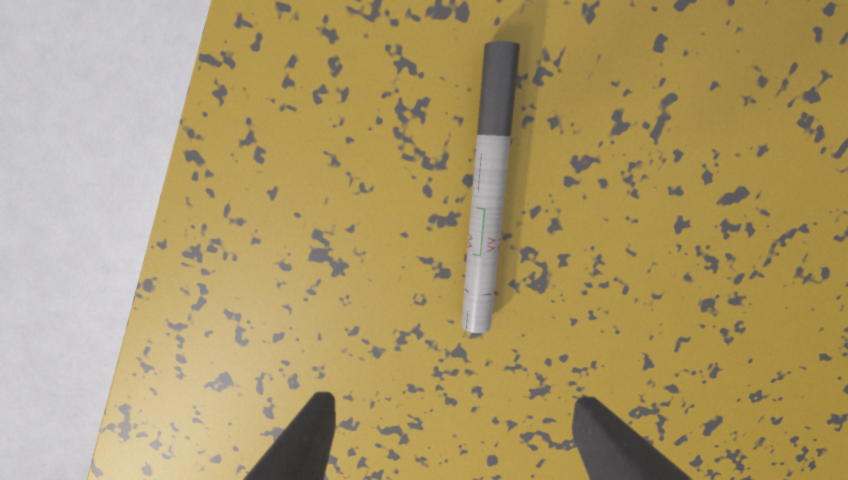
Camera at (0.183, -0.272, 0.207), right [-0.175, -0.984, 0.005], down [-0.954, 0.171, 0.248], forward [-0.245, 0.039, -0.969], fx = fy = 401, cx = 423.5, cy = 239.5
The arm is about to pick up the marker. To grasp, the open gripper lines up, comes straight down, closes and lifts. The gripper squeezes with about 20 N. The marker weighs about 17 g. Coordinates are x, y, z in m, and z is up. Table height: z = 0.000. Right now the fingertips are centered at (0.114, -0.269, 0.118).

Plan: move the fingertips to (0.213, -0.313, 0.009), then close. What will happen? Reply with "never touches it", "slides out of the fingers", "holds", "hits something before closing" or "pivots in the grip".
holds
